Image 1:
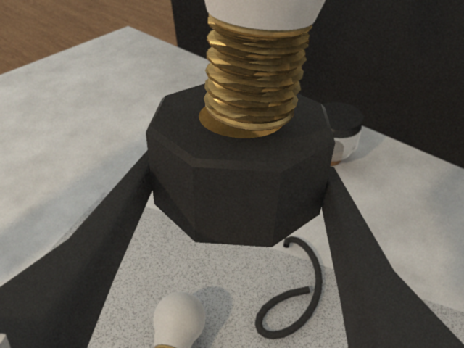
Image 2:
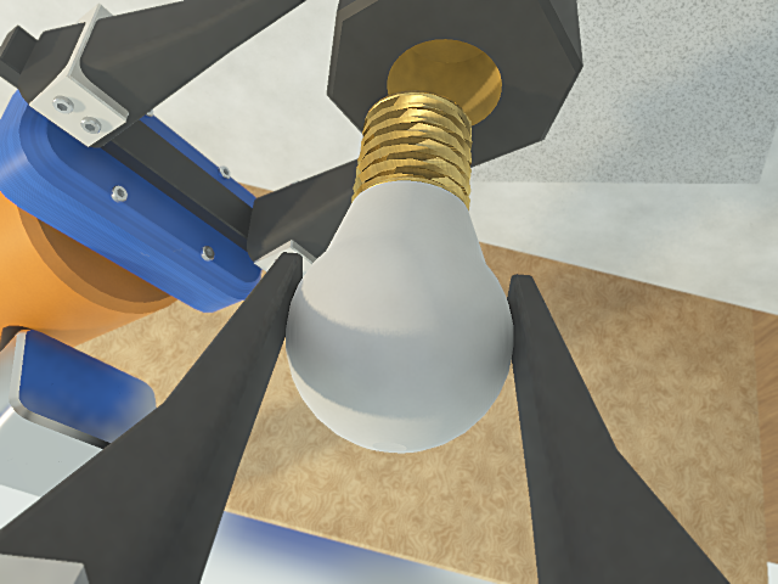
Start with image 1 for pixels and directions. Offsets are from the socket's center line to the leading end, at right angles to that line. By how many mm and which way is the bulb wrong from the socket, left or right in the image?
2 mm right
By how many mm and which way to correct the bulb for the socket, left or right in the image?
2 mm left
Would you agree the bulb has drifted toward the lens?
Yes
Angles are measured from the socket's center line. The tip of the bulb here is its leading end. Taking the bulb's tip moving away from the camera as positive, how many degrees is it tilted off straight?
2°
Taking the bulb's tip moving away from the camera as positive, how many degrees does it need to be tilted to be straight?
-2°
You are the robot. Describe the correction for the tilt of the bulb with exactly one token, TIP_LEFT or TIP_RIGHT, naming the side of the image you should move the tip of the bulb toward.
TIP_RIGHT
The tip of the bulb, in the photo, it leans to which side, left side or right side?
left
